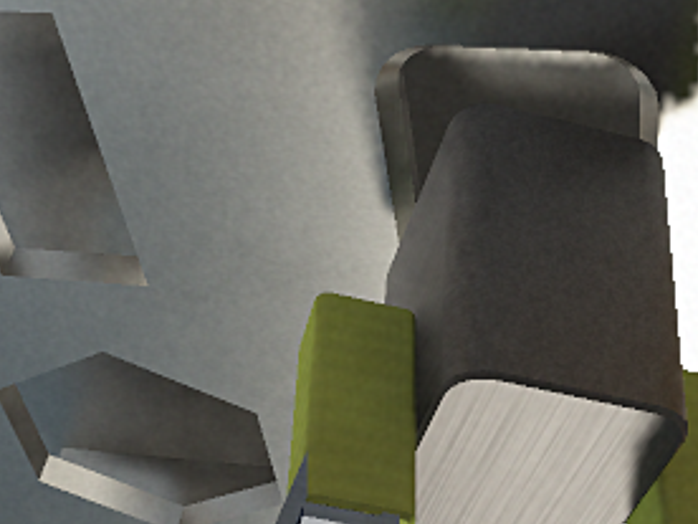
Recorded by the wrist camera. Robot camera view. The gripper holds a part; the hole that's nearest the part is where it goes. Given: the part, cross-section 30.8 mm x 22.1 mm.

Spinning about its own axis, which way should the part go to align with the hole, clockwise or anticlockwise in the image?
It should go anticlockwise.
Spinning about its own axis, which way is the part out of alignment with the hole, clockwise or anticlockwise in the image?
It's out clockwise.
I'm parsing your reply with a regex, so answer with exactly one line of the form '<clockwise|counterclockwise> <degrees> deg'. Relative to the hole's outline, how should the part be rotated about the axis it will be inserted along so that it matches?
counterclockwise 21.9 deg
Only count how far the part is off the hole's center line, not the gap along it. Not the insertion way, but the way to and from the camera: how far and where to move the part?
1.8 mm closer to the camera
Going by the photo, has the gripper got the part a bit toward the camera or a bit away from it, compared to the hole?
A bit away from the camera, 1.8 mm.
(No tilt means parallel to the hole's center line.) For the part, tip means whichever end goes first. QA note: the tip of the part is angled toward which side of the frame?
Left
